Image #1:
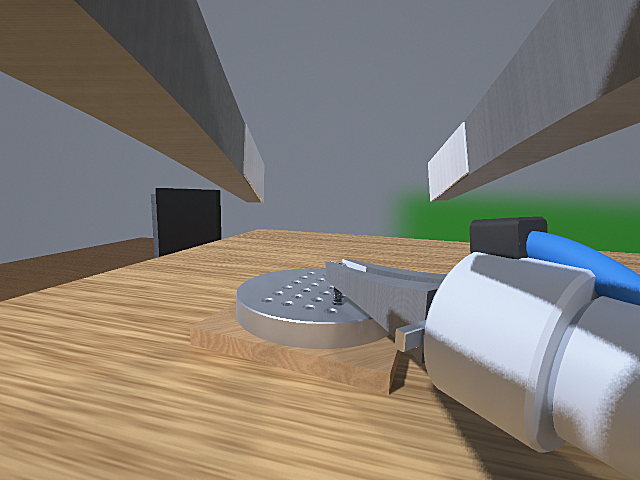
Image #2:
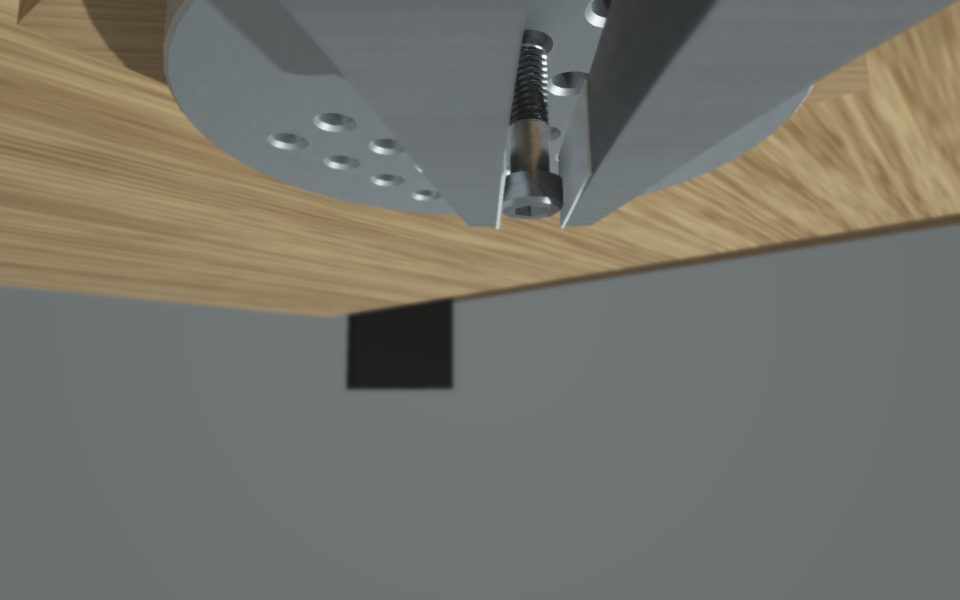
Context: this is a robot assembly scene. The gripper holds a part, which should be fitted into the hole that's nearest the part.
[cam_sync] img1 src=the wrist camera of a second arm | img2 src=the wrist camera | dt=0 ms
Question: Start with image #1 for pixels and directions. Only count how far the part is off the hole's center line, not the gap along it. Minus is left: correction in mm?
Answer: 1 mm
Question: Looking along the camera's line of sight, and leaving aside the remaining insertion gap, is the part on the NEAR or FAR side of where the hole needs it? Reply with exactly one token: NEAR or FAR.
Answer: FAR
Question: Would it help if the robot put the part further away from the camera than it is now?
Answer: No
